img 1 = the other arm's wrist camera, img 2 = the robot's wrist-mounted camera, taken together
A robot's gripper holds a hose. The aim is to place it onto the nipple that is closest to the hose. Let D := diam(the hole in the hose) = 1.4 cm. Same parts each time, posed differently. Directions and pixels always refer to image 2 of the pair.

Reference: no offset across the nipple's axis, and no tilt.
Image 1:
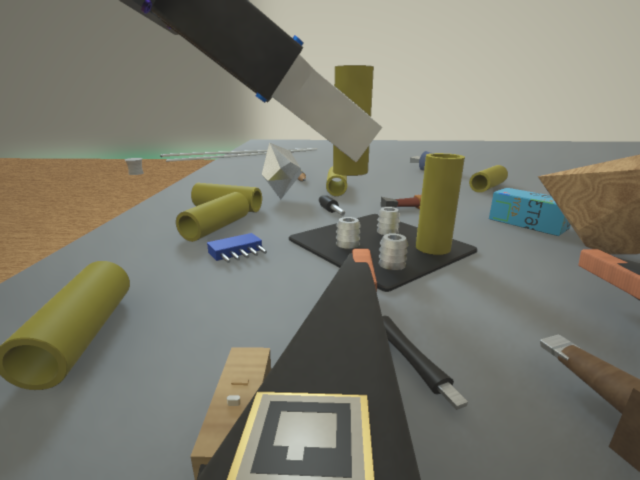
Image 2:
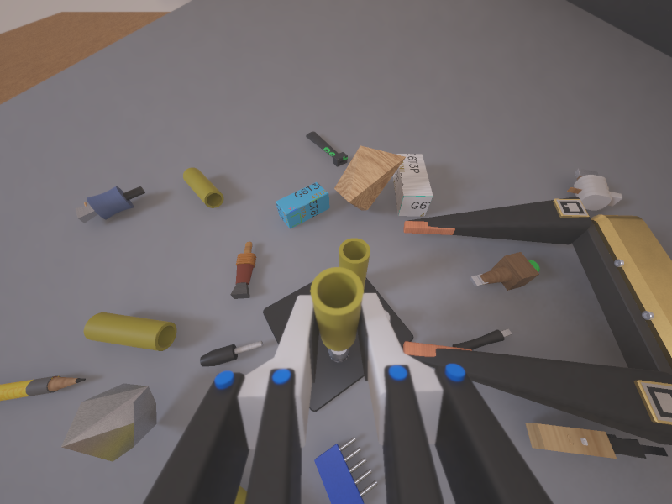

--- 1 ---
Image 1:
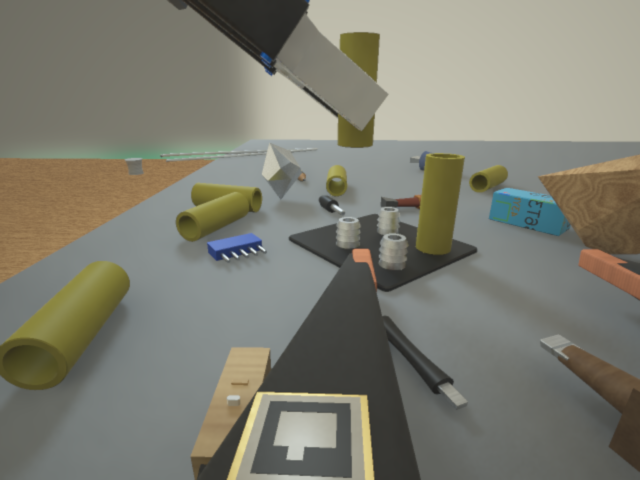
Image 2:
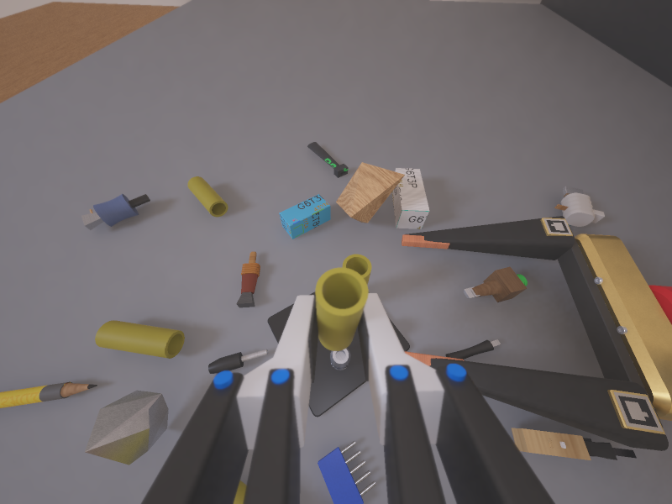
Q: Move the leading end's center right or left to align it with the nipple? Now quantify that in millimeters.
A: 3.4 mm right
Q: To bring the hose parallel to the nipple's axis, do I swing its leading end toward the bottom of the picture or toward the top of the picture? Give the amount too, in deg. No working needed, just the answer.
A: 0°

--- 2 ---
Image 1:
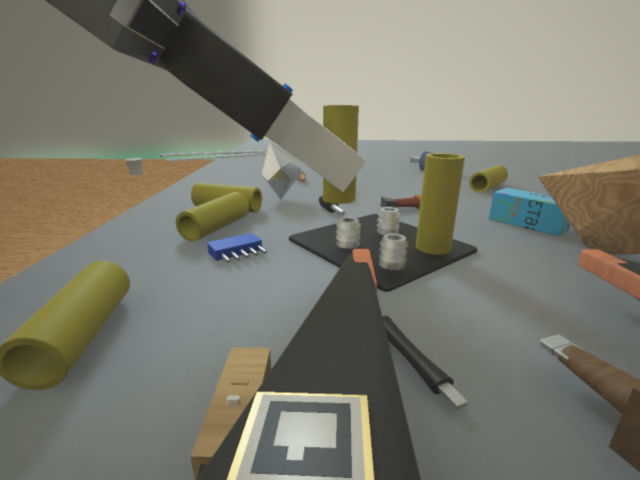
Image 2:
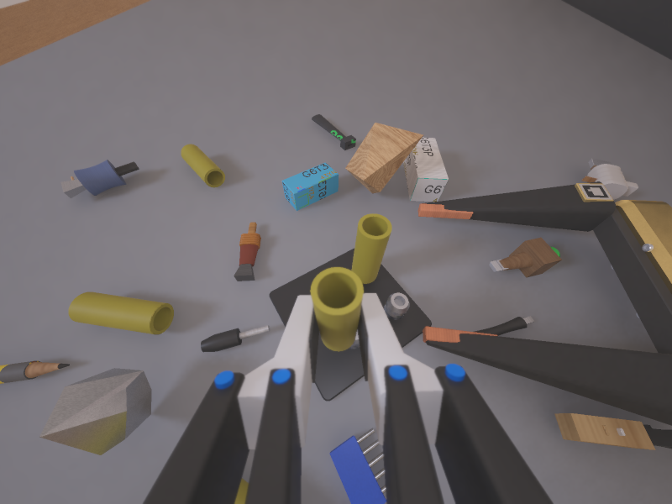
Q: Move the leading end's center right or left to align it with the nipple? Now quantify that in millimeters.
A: 8.4 mm right
